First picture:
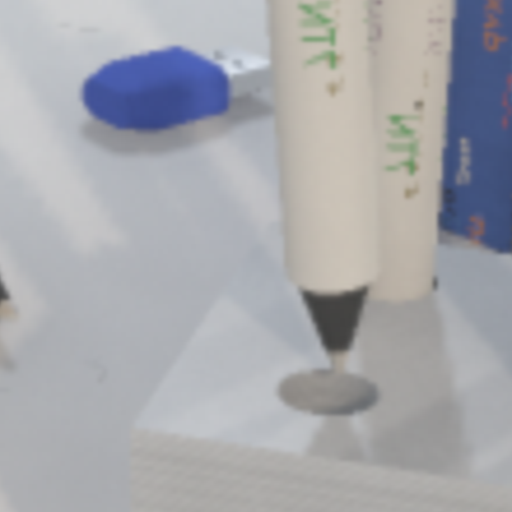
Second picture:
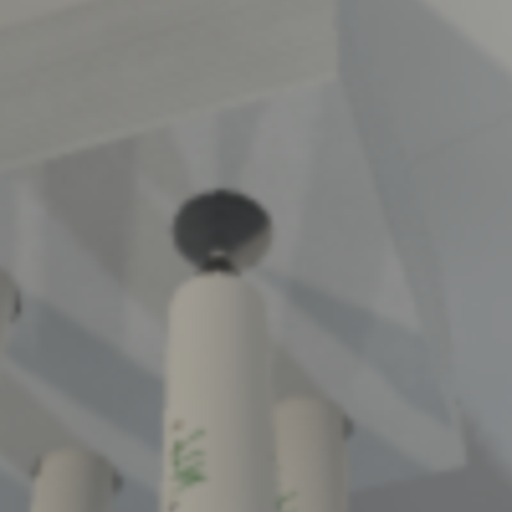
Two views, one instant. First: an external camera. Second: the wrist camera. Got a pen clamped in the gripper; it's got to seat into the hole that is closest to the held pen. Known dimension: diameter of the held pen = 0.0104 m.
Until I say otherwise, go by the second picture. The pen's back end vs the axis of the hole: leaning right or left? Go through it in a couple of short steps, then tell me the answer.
Leading end at (217, 253)
30 mm back along its center line: (219, 411)
If it were straight, that would be at (202, 435)
The difference has a component of 14.7 px right
At about 10.41 px/mm, that's 14.7 / 10.41 = 1.4 mm
Its back end leans asin(1.4 / 30) = 3° that way, so its leading end points left
=> right
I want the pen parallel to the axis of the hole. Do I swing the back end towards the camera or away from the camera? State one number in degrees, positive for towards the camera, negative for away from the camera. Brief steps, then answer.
Leading end at (217, 253)
30 mm back along its center line: (219, 411)
If it were straight, that would be at (202, 435)
The difference has a component of 24.4 px towards the camera
At about 7.62 px/mm, that's 24.4 / 7.62 = 3.2 mm
Its back end leans asin(3.2 / 30) = 6° that way, so its leading end points away from the camera
=> -6
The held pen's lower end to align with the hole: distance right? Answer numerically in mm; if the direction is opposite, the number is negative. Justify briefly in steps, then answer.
Leading end at (217, 253), hole at (222, 232)
Gap along the axis ≈ 2.2 mm
Pushed straight in, it lands at (218, 242)
Its miss has a component of 3.3 px left
Scale that way ≈ 8.75 px/mm
Offset = 3.3 / 8.75 = 0.4 mm
=> 0.4
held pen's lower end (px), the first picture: (339, 371)
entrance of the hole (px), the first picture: (328, 392)
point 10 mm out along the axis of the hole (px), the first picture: (332, 312)
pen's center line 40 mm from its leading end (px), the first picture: (319, 42)
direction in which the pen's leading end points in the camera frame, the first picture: [0.04, 0.84, 0.53]
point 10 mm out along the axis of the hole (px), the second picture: (218, 285)
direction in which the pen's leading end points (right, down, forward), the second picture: [-0.09, -0.50, 0.86]
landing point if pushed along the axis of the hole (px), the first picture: (338, 389)
